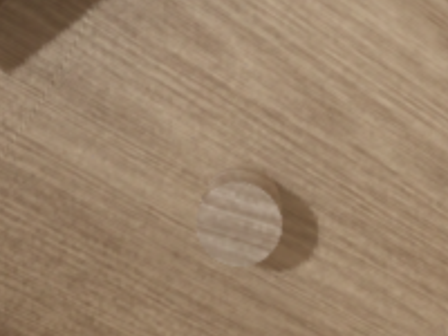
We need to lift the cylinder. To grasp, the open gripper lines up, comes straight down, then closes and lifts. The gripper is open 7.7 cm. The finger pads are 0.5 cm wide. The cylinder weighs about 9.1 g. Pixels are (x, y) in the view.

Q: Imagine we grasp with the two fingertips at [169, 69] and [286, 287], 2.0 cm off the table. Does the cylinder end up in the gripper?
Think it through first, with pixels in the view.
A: Way in: clear.
The fingers overlap it by 0.5 cm from their tips.
Width at the pads: 2.6 cm
Once gripped, the pads press on it about 10° from head-on.
Weight: about 9.1 g
Center of mass: [240, 214], 0.3 cm horizontally from the middle of where it's gripped
The pads can hold that.
Answer: Yes
